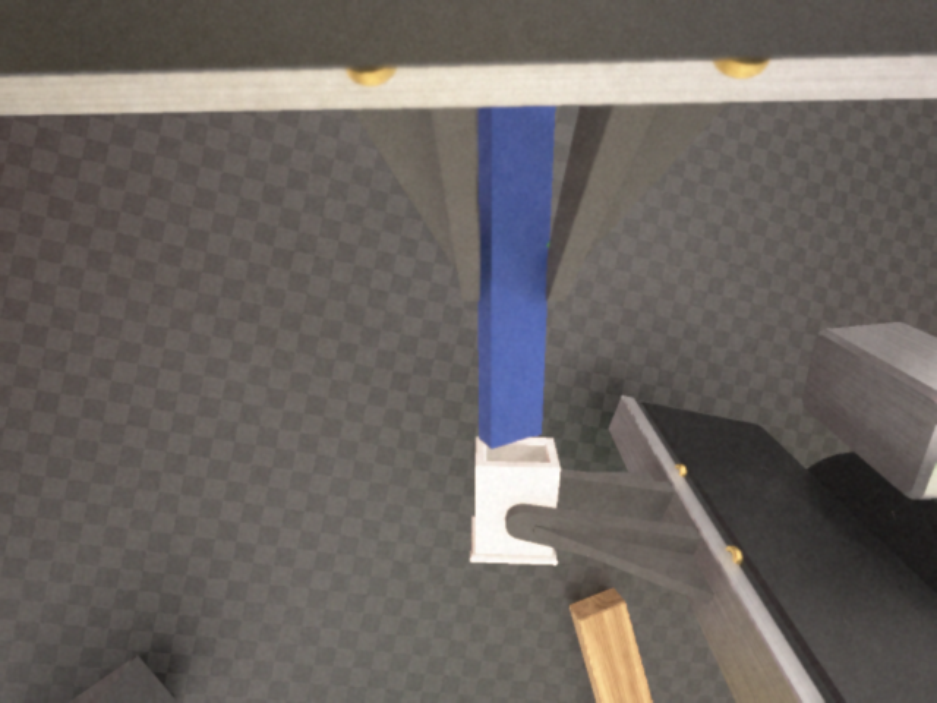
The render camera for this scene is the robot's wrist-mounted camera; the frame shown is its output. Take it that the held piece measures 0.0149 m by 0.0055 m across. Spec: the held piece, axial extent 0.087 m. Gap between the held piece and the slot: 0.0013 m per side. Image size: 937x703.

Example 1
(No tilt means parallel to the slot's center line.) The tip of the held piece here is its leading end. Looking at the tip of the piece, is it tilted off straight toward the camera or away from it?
Toward
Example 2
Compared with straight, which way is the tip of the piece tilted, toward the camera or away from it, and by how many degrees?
Toward the camera, 7°
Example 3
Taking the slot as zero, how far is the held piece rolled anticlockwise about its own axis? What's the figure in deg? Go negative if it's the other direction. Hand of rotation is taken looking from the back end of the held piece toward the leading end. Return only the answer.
31
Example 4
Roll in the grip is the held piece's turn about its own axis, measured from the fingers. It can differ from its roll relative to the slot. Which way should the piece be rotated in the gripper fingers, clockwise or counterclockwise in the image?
Clockwise
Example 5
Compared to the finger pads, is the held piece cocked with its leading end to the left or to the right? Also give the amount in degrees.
right, 1°
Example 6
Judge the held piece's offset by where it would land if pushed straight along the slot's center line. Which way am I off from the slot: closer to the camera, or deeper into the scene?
Closer to the camera.
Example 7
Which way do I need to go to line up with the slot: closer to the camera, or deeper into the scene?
Deeper into the scene.
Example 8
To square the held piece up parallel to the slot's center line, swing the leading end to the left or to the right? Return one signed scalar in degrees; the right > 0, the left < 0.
-1
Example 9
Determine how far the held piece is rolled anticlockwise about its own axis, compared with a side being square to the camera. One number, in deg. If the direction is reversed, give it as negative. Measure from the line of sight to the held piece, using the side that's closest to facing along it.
35
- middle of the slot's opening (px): (516, 451)
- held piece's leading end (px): (510, 438)
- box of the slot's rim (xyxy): [485, 442, 548, 461]
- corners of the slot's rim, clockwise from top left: (485, 442), (544, 443), (548, 461), (485, 460)
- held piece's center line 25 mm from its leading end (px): (512, 340)
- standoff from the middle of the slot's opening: 14.5 mm
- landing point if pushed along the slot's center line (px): (508, 484)
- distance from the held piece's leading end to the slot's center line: 14.2 mm
